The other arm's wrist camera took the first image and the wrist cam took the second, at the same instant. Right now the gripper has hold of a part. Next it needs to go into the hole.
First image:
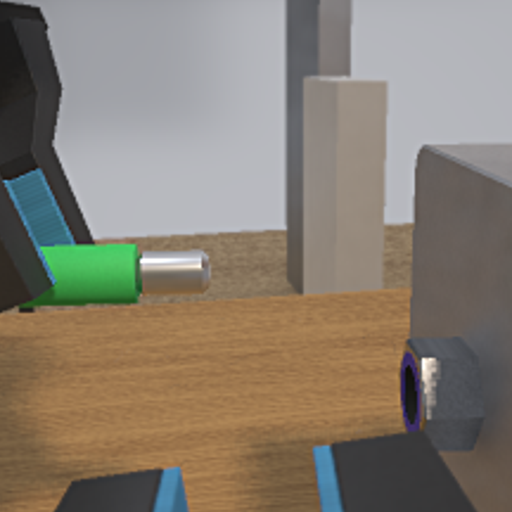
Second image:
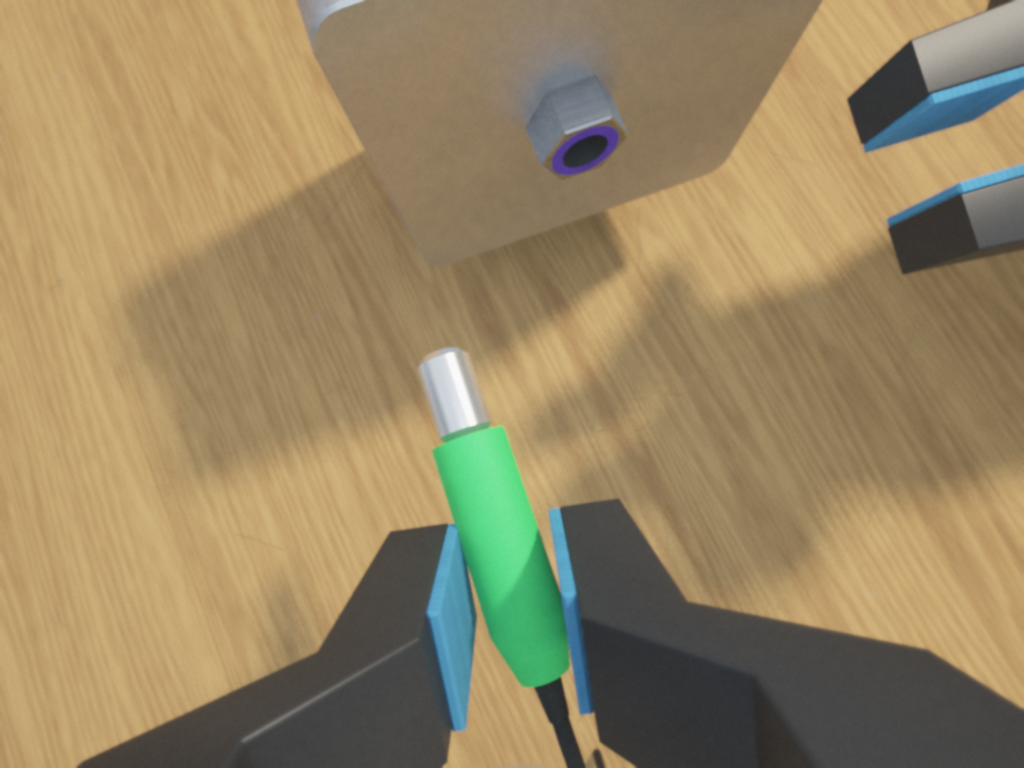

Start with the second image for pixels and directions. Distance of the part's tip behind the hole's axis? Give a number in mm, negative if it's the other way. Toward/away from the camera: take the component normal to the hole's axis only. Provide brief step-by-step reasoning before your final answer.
The second image: tip at (440, 355), hole at (584, 151)
The first image: tip at (209, 272), hole at (410, 394)
Let g be the gap along the axis, d the offset away from the second image's camera, and s the offset to the right in the second image
s ≈ -35.3 mm
In the second image it looks 16.8 mm out along the axis: 0.87 g + 0.48 d + 0.09 s = 16.8
In the first image it looks -24.7 mm across the axis (down is positive): 0.95 d + 0.3 s = -24.7
Solving: g = 31.2 mm, d = -14.9 mm
Answer: -14.9
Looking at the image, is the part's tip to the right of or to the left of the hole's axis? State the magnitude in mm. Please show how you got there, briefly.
Tip at (440, 355), hole at (584, 151)
Gap along the axis ≈ 31.3 mm
Pushed straight in, it lands at (384, 184)
Its miss has a component of 198.5 px to the left
Scale that way ≈ 5.63 px/mm
Offset = 198.5 / 5.63 = 35.3 mm
Answer: 35.3 mm left
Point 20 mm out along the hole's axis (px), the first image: (282, 398)
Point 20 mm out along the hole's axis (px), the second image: (623, 245)
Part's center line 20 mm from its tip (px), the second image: (480, 476)
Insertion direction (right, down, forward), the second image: [-0.32, -0.93, 0.18]
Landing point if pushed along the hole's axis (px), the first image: (368, 268)
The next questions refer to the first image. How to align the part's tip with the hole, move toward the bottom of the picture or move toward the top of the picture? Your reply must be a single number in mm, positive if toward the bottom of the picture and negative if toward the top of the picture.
22.1
